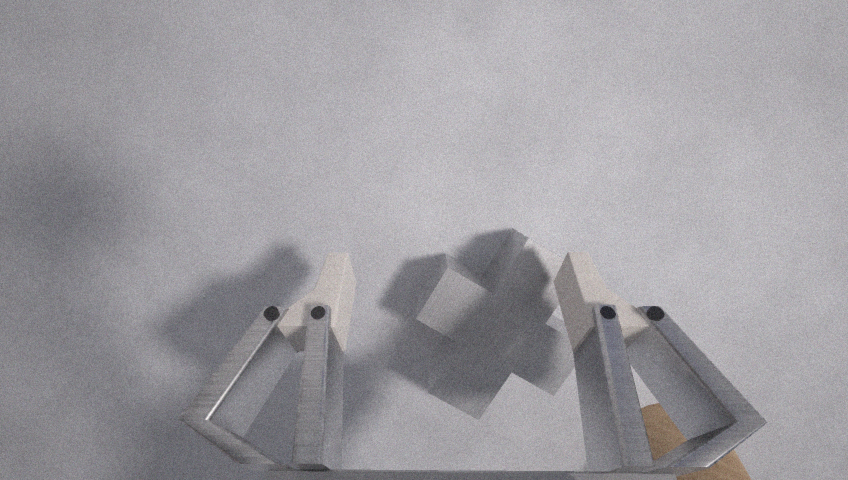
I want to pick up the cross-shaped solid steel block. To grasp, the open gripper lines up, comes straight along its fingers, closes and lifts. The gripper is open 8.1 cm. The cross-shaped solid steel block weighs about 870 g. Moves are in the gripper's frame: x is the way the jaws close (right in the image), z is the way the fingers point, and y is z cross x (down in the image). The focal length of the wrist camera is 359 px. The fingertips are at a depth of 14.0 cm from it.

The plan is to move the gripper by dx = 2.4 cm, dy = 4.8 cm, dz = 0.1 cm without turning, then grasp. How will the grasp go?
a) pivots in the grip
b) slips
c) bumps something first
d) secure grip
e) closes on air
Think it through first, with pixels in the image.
Open fingertips: [417, 323] and [581, 323]
Their height above the table: 1.4 cm
Way in: clear.
The fingers overlap it by 3.0 cm from their tips.
Width at the pads: 7.2 cm
Once gripped, the pads press on it head-on.
Weight: about 870 g
Center of mass: [496, 320]
The pads can hold that.
Answer: d

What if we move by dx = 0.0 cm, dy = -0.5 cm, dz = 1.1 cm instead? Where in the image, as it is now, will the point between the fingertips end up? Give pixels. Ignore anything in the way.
[455, 238]

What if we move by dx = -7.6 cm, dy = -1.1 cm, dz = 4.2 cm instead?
[280, 176]
